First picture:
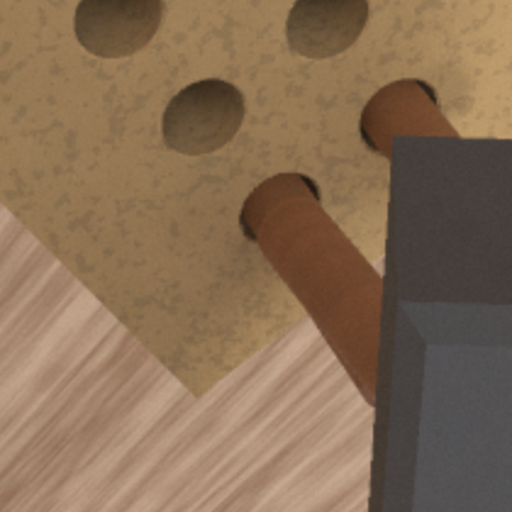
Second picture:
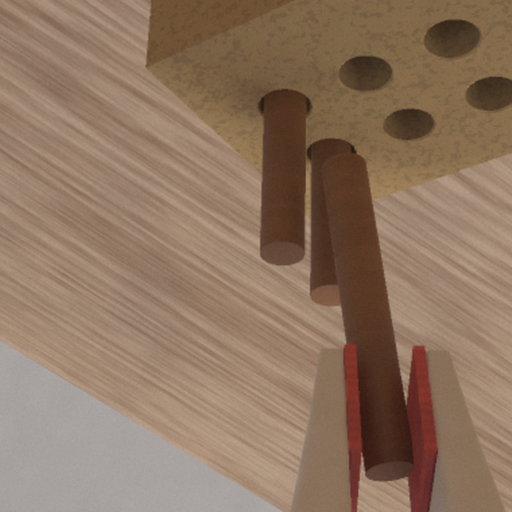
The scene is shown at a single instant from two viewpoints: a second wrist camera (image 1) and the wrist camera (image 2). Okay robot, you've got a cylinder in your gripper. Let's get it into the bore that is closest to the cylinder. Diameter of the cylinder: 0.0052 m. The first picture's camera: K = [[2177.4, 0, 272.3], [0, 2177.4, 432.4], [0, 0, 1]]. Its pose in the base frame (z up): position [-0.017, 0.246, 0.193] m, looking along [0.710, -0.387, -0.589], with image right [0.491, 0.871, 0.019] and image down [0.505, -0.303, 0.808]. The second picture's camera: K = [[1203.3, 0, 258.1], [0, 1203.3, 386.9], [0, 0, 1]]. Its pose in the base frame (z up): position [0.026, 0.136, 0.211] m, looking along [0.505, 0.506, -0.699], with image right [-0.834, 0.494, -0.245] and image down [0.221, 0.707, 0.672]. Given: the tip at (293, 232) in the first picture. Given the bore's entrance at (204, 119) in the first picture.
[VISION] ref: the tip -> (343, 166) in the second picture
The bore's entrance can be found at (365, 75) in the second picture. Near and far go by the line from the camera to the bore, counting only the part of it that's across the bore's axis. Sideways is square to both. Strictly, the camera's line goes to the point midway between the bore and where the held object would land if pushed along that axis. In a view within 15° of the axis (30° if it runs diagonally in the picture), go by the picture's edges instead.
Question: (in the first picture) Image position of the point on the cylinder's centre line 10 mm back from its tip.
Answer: (349, 301)

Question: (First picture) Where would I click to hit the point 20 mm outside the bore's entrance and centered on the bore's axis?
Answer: (311, 278)

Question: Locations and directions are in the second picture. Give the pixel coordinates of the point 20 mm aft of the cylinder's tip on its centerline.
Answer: (366, 316)

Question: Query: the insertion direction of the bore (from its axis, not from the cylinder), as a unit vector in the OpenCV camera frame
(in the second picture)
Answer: [0.02, -0.90, 0.43]

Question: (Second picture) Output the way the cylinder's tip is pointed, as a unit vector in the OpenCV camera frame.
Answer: [-0.09, -0.89, 0.44]

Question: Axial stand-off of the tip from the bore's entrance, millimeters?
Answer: 11.7 mm

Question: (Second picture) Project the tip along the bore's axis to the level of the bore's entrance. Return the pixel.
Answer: (343, 86)

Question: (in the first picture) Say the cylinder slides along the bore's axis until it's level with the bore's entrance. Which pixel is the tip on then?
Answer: (232, 142)

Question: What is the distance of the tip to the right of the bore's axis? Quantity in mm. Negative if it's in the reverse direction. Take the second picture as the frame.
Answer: -2.6

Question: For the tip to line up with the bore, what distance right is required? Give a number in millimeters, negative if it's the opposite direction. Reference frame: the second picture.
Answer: 2.6

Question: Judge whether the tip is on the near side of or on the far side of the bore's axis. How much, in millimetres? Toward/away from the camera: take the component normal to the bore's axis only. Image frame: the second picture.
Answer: far side, 2.0 mm
